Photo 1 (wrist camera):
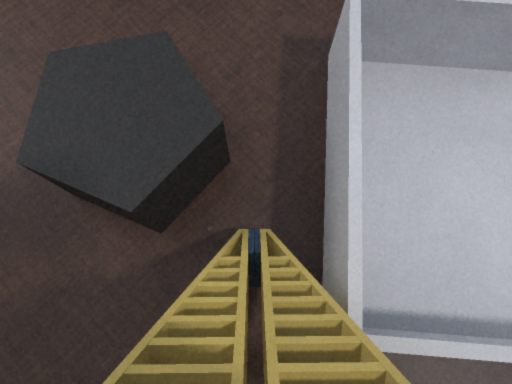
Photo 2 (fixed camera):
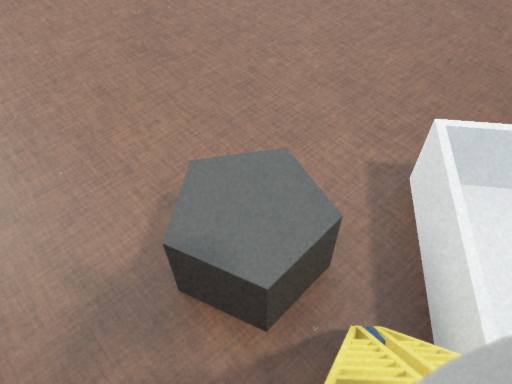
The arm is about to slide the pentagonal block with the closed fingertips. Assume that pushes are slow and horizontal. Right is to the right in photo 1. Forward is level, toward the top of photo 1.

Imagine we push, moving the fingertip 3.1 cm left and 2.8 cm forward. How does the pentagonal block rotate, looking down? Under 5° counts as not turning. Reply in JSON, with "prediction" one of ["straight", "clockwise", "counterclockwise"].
{"prediction": "straight"}

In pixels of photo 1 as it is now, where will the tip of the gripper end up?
(176, 175)
